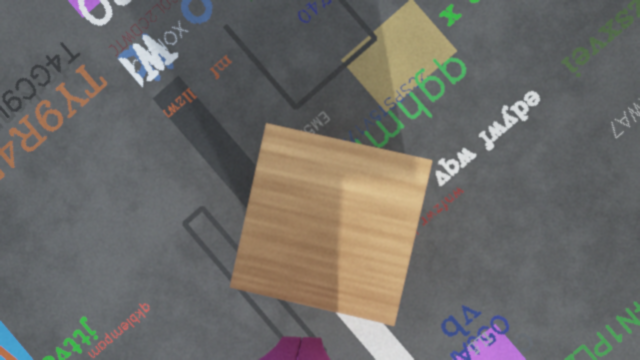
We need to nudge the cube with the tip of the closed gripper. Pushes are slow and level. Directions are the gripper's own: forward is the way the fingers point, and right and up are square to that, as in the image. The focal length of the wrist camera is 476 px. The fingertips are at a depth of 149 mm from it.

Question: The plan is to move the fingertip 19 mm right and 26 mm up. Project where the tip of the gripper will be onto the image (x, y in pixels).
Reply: (365, 263)

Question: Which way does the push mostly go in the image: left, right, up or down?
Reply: up

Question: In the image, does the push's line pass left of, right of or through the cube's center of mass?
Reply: Right of it

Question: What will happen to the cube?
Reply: It slides, and turns counterclockwise by about 20° (seen from above).

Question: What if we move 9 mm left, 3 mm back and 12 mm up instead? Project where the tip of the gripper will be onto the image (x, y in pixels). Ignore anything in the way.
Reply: (274, 309)

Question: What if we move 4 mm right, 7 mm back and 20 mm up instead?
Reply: (313, 287)
